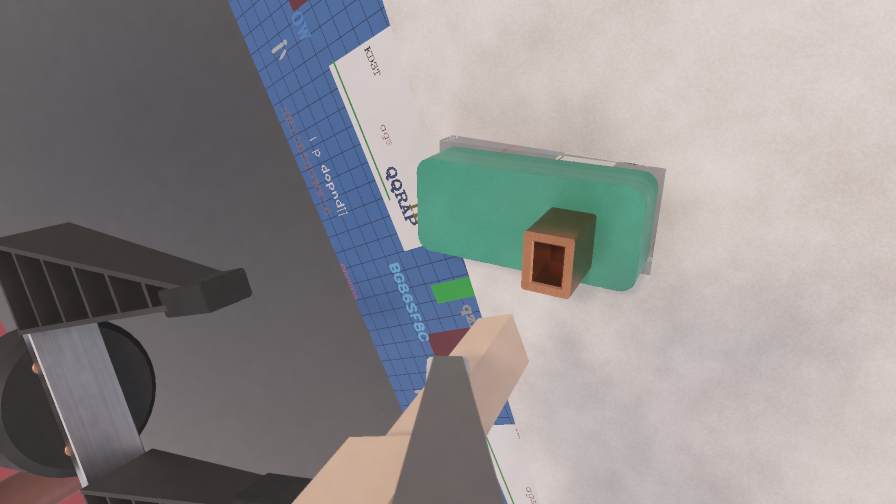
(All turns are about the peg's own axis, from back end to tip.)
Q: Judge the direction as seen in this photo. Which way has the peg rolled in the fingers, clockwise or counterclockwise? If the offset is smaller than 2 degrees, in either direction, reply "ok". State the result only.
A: Counterclockwise

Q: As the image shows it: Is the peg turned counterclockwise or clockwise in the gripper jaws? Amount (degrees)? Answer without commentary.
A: Counterclockwise, 22 degrees

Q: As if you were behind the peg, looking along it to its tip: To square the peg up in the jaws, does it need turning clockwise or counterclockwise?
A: Clockwise
